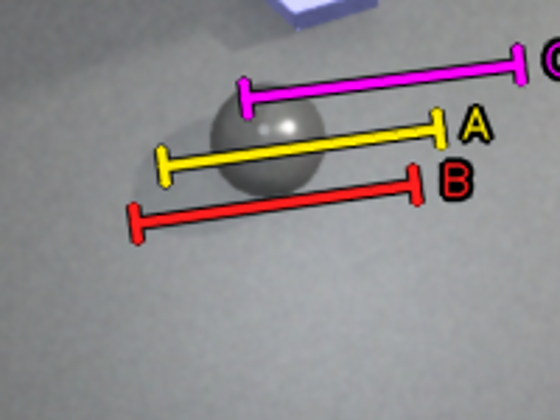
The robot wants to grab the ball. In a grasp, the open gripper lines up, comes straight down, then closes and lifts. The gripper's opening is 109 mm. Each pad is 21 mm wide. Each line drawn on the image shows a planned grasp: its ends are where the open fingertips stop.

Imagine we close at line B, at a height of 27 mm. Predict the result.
It slips out as the fingers close.
